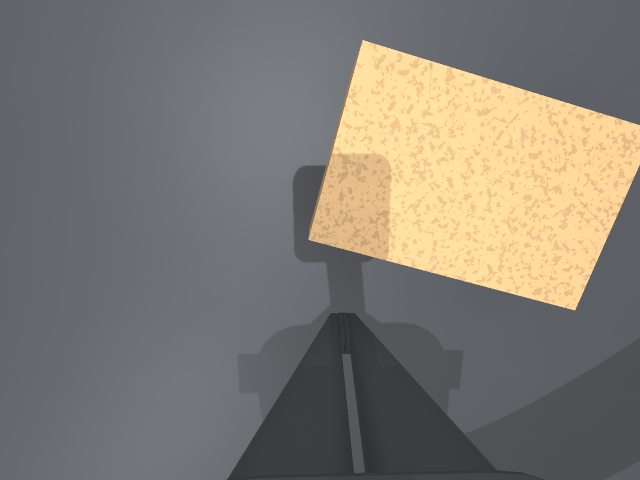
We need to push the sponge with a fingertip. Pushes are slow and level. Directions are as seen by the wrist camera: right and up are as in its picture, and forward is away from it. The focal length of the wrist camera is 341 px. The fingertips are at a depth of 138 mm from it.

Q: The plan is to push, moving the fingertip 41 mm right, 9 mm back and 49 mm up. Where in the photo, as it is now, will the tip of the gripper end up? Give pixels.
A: (452, 195)

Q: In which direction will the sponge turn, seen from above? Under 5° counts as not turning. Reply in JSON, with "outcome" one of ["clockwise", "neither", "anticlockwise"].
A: {"outcome": "neither"}

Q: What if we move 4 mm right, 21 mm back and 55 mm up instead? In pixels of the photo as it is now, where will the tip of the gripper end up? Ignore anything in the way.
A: (357, 172)

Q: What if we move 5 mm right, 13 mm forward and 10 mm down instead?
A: (350, 335)

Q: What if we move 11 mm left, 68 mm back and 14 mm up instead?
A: (311, 325)

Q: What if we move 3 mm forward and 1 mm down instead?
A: (341, 319)
